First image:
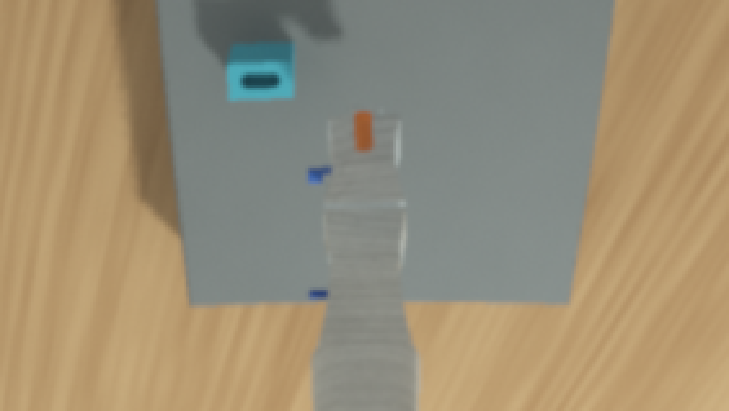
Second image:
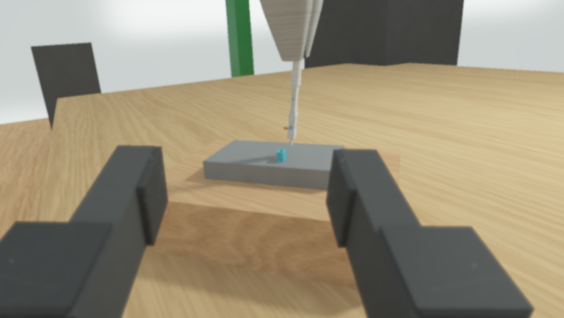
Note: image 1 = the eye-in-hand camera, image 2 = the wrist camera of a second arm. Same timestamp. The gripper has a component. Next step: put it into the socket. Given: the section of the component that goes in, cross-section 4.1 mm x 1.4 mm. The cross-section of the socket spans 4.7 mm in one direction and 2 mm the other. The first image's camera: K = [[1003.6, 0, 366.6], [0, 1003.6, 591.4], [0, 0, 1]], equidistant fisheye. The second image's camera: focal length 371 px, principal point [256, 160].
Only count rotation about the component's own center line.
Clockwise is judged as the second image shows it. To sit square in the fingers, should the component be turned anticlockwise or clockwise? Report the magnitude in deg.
clockwise, 1.0 degrees
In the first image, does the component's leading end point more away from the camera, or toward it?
away
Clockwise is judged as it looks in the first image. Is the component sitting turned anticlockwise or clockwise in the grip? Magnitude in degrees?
anticlockwise, 1.0 degrees
